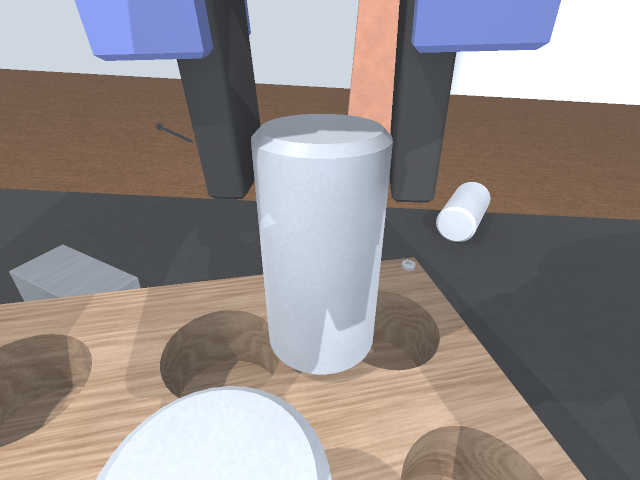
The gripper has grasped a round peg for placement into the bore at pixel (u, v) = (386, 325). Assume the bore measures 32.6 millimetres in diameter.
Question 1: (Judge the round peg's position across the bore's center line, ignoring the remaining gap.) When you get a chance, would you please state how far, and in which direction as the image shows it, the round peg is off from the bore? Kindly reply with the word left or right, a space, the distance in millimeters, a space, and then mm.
left 18.5 mm
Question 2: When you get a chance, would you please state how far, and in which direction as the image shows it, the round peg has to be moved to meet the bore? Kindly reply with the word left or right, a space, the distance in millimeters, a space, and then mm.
right 18.5 mm
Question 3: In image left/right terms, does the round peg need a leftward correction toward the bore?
No
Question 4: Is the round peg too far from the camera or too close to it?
Too close to the camera, by 11.6 mm.
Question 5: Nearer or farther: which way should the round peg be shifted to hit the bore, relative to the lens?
Farther
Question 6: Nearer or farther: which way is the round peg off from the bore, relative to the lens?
Nearer
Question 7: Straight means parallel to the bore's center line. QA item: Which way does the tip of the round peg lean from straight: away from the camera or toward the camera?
The tip leans 3° toward the camera.
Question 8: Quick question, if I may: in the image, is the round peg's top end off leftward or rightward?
It is off 4° leftward.
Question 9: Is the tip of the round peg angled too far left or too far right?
Too far right
